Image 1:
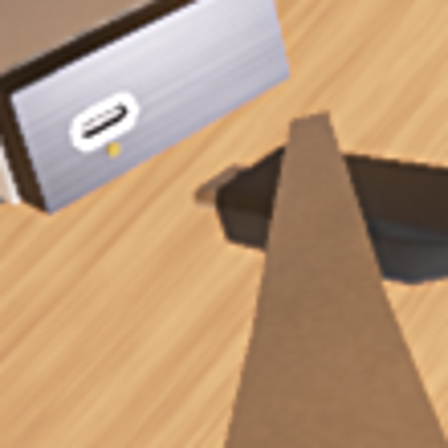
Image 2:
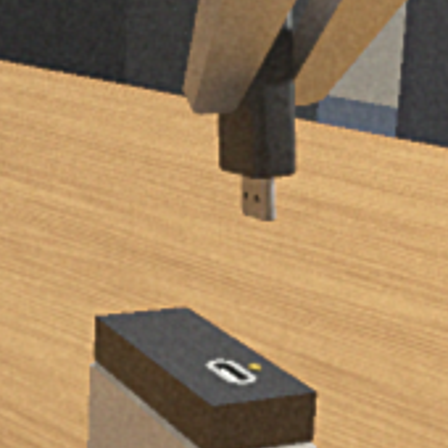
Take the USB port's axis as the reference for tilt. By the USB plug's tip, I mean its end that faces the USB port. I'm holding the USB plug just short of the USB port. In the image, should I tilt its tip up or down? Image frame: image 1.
Up
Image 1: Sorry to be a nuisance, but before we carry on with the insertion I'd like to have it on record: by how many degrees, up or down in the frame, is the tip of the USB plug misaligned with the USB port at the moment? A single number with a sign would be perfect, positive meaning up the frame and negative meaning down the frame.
-5.6°
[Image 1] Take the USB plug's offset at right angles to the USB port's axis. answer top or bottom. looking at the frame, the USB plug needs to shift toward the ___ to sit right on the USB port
top
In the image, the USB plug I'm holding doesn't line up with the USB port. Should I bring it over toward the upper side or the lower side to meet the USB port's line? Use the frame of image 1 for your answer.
upper
